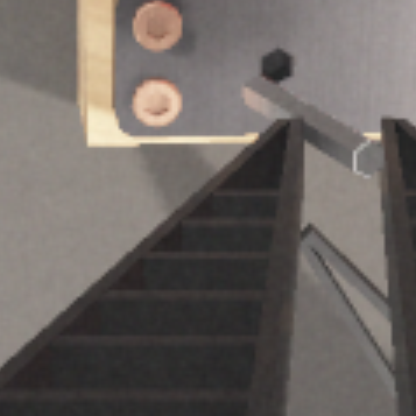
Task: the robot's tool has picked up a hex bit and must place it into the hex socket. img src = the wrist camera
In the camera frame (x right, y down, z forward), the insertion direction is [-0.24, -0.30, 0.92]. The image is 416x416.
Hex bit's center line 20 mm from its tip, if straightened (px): (287, 135)
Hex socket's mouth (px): (277, 66)
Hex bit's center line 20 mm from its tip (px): (326, 133)
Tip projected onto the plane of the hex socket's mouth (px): (240, 68)
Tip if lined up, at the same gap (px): (296, 89)
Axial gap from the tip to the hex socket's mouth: 12.9 mm
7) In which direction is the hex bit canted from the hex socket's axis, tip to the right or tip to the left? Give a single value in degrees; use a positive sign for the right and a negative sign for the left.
-14
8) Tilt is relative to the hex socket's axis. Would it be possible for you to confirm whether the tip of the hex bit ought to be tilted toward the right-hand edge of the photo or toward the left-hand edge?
It ought to be tilted toward the right-hand edge.
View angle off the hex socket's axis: 18 degrees
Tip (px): (257, 91)
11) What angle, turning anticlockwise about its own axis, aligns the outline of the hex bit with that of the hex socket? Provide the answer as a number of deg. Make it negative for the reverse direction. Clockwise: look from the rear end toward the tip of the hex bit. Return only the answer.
-3
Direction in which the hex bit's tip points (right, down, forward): [-0.47, -0.28, 0.84]
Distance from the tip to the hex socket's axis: 5.3 mm
